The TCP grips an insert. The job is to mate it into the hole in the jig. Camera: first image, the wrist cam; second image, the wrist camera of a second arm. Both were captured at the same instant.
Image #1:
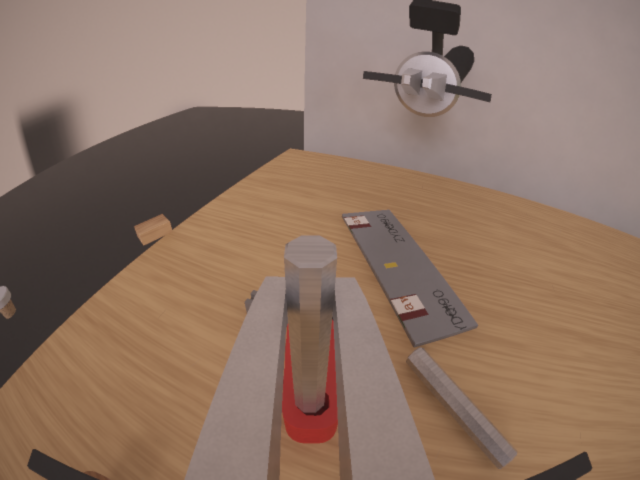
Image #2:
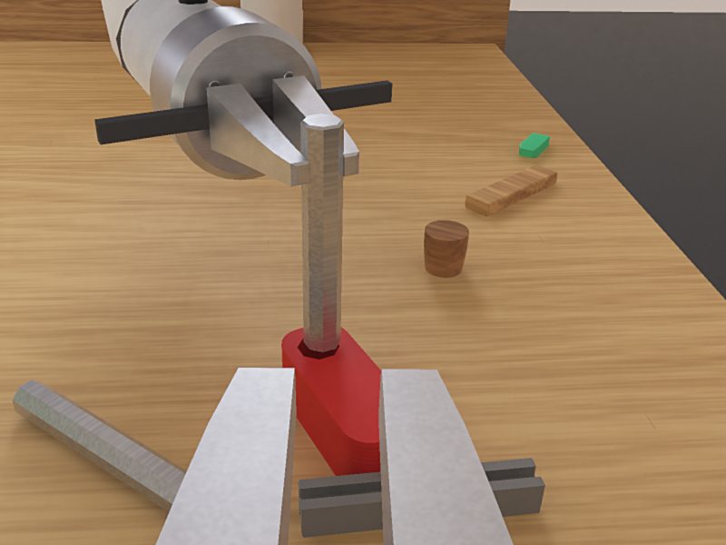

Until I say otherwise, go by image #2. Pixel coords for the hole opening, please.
[318, 346]

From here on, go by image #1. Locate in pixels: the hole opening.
[313, 401]

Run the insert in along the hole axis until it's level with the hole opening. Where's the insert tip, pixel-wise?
[309, 401]

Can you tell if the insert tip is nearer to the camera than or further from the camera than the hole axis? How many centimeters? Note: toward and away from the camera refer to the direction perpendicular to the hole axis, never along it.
0.0 cm

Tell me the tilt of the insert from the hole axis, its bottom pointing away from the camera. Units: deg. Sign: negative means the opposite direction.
0

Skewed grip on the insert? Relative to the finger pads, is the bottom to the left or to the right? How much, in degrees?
0 degrees

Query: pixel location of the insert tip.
[309, 400]

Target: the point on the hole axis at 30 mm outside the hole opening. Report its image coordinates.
[313, 374]

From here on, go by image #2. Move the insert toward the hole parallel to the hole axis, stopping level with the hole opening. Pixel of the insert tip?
[322, 345]

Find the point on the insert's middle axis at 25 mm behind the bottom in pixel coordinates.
[322, 292]

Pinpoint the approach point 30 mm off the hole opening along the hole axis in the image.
[318, 286]

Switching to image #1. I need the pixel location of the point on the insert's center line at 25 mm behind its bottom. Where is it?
[309, 378]

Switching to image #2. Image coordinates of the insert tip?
[322, 342]
